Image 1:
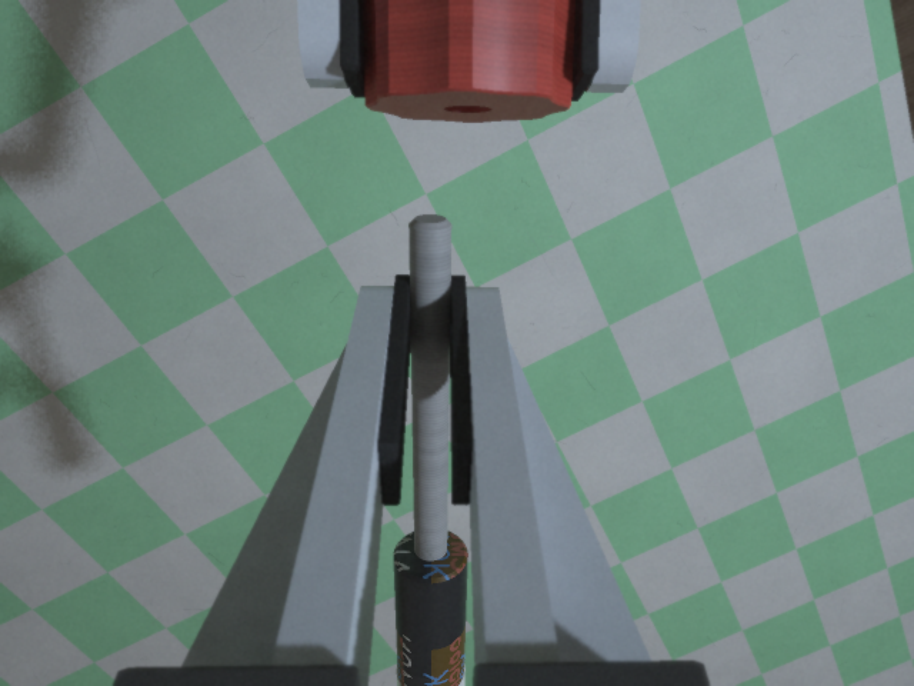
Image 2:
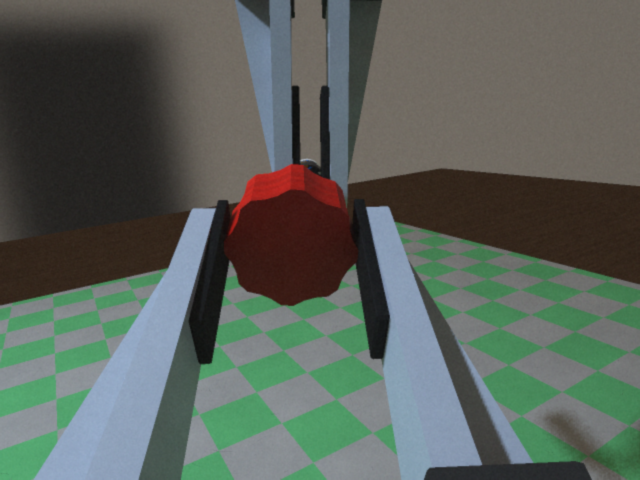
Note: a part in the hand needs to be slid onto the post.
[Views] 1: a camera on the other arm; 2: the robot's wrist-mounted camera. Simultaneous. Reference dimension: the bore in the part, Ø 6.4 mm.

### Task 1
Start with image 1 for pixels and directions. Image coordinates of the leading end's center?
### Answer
(467, 109)

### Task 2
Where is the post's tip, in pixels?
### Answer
(430, 218)

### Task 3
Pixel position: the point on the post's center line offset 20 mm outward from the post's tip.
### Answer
(429, 64)

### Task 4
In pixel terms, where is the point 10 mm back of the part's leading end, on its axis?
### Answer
(468, 27)

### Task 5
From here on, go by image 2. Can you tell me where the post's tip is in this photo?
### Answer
(312, 208)

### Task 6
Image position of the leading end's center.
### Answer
(292, 220)

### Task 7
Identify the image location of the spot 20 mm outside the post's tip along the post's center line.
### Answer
(314, 223)

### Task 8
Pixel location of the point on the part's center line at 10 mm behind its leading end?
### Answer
(292, 241)

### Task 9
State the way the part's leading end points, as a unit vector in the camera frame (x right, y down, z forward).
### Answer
[-0.06, -0.48, 0.87]

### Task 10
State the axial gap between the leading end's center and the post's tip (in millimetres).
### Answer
15

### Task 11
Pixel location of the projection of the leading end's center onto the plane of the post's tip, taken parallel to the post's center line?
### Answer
(293, 209)

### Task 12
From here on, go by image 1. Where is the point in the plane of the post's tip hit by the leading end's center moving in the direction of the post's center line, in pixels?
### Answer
(465, 218)

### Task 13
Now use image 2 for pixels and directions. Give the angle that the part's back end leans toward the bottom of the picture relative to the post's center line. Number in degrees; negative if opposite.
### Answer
15

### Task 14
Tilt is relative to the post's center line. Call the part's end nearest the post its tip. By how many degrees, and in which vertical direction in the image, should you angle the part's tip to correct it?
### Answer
15° down

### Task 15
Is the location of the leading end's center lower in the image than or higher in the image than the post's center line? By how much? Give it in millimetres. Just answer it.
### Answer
0 mm

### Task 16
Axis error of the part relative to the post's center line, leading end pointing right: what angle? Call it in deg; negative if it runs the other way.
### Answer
0

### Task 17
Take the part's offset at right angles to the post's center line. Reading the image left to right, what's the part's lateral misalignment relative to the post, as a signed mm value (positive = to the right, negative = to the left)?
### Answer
-5 mm

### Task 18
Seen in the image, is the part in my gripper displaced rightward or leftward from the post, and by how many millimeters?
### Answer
Leftward, 5 mm
